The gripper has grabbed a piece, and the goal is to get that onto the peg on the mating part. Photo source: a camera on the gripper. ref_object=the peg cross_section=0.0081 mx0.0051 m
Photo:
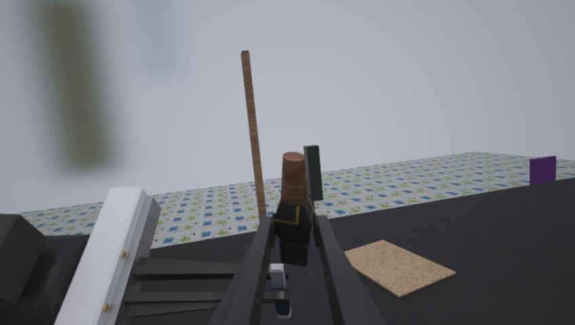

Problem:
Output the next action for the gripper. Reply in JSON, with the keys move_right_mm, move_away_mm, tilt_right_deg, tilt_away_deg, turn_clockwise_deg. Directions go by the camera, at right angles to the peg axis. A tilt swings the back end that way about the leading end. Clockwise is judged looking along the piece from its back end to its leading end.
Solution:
{"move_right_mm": -11.5, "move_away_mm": 0.5, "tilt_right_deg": -1, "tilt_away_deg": -12, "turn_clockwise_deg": -13}
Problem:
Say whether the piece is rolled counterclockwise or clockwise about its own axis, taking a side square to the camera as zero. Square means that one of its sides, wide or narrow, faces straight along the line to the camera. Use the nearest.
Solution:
Clockwise
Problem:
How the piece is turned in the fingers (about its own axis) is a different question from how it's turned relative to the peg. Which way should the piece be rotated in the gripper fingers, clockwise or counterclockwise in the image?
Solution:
Counterclockwise
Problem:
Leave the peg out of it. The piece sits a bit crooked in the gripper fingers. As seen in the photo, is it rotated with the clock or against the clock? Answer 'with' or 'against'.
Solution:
with
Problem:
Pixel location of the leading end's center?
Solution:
[295, 256]
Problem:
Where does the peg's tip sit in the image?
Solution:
[276, 267]
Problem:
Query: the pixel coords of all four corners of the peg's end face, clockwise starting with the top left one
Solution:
[271, 264], [281, 264], [281, 270], [271, 270]
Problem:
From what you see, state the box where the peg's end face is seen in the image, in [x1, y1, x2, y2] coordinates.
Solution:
[271, 264, 281, 270]
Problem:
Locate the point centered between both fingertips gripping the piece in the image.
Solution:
[294, 223]
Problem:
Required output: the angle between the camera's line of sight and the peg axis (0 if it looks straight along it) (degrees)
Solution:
19 deg
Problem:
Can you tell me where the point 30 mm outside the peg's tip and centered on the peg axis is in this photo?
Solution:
[273, 248]
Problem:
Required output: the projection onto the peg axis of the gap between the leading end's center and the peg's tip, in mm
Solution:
17 mm
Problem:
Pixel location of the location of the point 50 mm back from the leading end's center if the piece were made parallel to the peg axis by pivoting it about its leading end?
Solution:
[294, 213]
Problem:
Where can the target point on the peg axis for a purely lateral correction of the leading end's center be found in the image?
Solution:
[274, 257]
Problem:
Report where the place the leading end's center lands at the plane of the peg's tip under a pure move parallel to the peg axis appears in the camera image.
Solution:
[295, 266]
